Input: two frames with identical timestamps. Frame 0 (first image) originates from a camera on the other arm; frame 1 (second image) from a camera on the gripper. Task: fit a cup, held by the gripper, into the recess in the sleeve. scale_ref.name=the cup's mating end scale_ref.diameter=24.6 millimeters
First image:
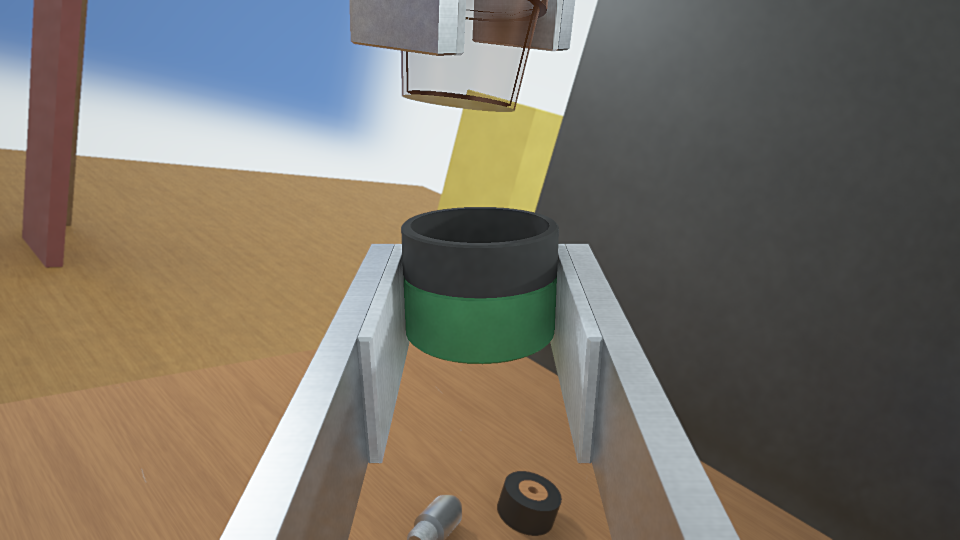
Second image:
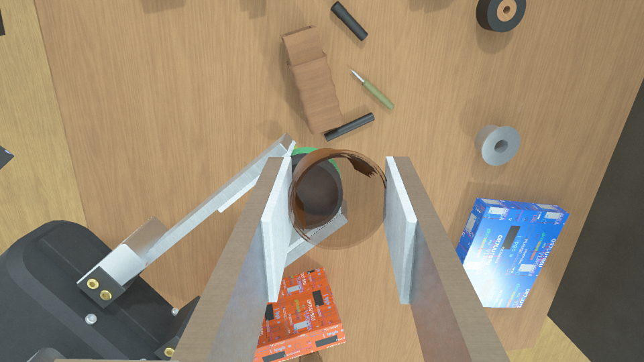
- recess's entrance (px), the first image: (479, 223)
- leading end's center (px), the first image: (458, 103)
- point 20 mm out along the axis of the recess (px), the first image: (479, 123)
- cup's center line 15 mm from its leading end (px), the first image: (466, 30)
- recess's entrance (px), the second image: (305, 194)
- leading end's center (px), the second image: (325, 181)
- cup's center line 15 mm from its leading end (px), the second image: (334, 194)
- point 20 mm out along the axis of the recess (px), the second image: (303, 211)
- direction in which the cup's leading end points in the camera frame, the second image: [-0.19, -0.28, 0.94]
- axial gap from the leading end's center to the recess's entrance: 22.9 mm
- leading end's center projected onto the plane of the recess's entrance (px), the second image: (325, 165)
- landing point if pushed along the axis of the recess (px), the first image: (459, 207)

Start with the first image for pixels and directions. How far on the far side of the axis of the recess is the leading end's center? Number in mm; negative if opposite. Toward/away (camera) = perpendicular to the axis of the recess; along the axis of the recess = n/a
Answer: +14.7

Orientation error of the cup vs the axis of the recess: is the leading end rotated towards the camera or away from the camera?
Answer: towards

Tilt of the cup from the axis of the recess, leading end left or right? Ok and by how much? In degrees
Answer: 7° left

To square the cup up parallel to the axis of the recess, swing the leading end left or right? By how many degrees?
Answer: 7° right
